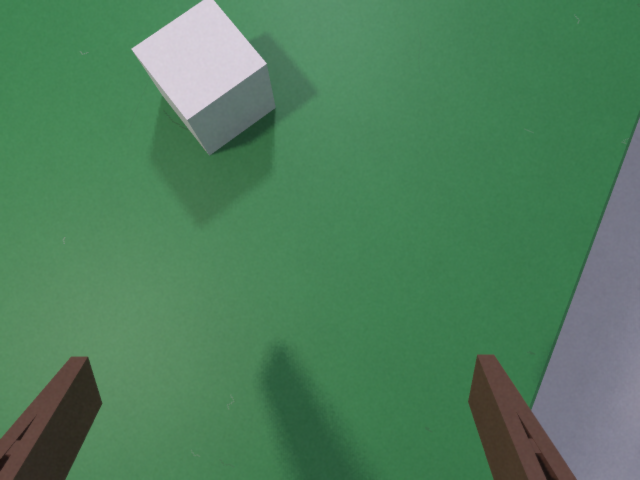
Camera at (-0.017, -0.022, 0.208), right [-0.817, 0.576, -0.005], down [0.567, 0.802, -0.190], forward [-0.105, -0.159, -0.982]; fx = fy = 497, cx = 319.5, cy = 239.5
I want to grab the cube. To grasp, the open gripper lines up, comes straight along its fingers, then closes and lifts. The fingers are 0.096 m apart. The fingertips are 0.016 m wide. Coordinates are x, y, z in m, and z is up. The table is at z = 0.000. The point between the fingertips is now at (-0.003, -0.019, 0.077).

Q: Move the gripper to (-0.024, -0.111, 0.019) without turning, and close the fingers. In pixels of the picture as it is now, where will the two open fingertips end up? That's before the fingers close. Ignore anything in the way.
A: (90, 144) and (328, 142)

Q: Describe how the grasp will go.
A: It slips out as the fingers close.
